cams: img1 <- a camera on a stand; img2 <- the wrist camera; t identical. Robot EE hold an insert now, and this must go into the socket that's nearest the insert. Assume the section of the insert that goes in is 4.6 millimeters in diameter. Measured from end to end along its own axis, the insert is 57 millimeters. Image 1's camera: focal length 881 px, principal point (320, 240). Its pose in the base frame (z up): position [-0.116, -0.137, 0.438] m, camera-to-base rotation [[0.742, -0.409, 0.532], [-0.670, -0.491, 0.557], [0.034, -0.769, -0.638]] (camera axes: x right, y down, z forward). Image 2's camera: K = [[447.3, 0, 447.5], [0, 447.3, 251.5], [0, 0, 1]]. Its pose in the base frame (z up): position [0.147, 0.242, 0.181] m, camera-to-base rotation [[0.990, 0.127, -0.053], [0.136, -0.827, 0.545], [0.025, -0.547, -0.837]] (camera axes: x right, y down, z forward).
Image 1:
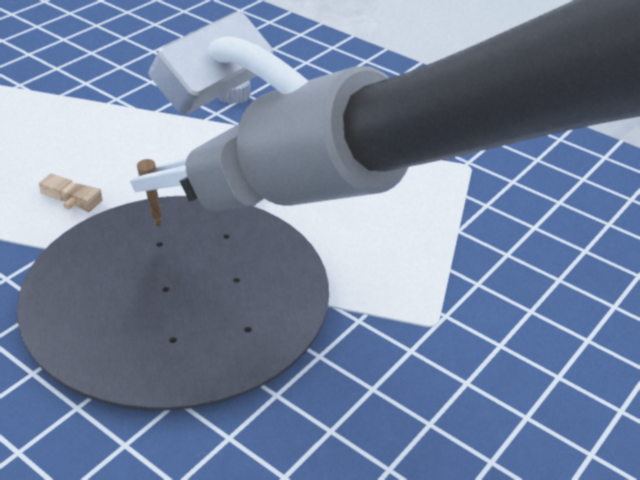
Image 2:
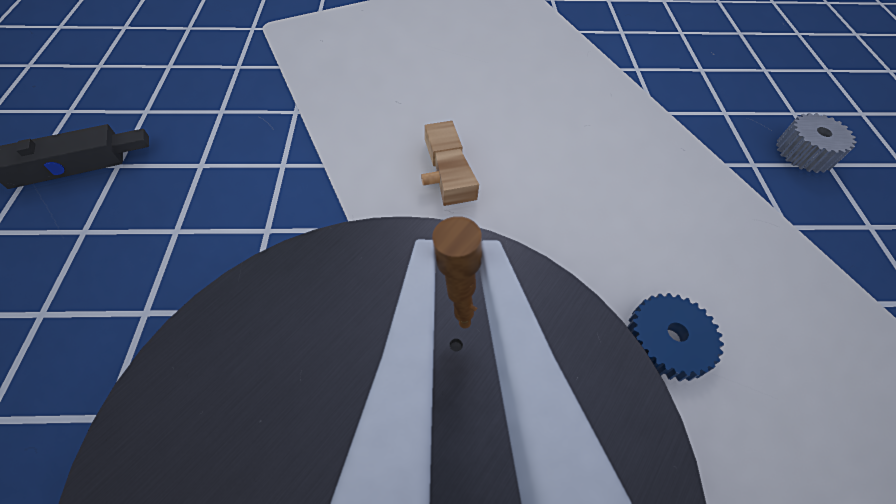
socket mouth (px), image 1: (159, 244)
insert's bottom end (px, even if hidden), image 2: (465, 323)

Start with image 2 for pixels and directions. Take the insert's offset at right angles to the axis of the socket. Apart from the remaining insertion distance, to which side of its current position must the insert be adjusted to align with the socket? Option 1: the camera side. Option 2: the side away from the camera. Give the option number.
1

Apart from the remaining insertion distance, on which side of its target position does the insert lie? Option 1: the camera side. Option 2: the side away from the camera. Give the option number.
2

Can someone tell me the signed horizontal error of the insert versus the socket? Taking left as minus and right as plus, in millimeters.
+2 mm
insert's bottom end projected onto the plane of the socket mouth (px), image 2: (462, 340)
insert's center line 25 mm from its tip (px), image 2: (462, 292)
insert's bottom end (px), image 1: (158, 225)
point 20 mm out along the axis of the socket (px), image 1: (157, 223)
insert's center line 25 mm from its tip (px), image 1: (153, 199)
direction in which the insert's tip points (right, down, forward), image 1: [0.03, 0.72, 0.69]
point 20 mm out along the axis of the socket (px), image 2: (458, 324)

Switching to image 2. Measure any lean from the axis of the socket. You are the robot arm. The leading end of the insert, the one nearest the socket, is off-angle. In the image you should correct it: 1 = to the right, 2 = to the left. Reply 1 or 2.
2

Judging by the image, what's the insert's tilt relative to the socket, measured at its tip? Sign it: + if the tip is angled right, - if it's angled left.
5°
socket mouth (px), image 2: (456, 344)
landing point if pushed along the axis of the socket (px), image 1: (160, 241)
